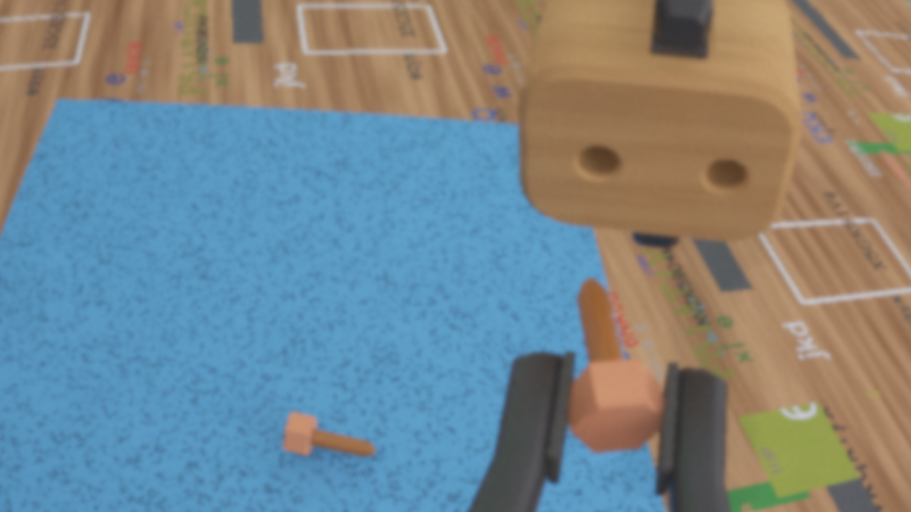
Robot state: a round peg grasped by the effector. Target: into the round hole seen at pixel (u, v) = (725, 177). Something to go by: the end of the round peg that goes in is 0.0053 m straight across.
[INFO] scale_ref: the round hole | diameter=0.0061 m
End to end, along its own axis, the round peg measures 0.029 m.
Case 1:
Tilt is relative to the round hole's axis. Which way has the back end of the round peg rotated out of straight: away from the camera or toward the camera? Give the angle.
Toward the camera, 3°

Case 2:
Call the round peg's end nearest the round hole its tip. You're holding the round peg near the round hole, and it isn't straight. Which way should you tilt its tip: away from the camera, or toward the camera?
toward

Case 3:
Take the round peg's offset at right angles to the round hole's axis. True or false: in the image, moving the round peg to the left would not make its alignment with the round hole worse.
False

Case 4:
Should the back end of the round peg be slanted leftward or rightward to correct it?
It should be slanted leftward.

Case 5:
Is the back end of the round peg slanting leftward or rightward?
It slants rightward.

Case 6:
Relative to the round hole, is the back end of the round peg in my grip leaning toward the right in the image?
Yes

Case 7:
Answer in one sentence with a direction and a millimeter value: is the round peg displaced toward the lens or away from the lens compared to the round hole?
It is displaced 20.7 mm away from the lens.
